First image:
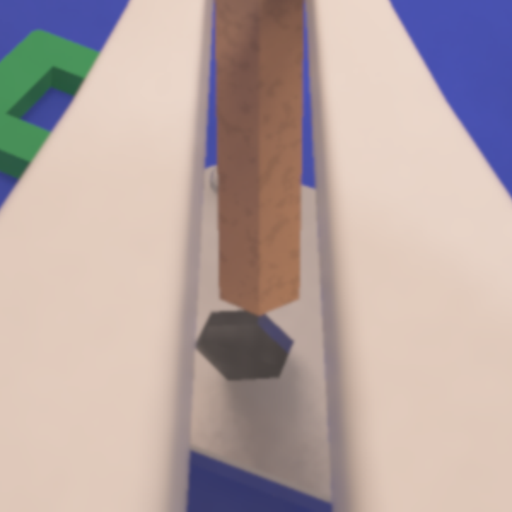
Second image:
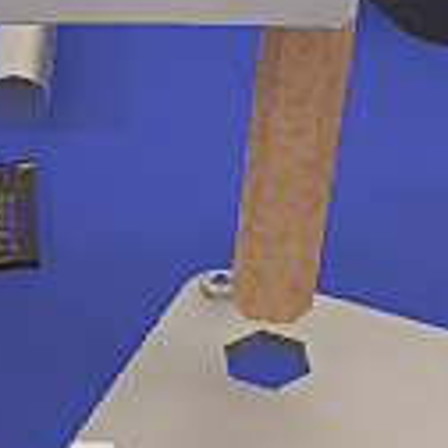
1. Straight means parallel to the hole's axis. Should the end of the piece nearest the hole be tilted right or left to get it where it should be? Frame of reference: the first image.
left
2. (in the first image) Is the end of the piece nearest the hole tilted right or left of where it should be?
right
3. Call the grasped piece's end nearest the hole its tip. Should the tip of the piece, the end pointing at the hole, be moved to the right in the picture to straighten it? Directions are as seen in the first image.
No
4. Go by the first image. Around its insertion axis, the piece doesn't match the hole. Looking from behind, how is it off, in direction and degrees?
Counter-clockwise by 18°
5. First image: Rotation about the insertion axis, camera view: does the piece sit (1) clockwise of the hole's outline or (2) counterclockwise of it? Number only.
2
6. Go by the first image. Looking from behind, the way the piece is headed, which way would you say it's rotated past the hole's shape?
Counterclockwise.
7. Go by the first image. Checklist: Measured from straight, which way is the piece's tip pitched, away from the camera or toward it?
The tip is pitched 2° toward the camera.
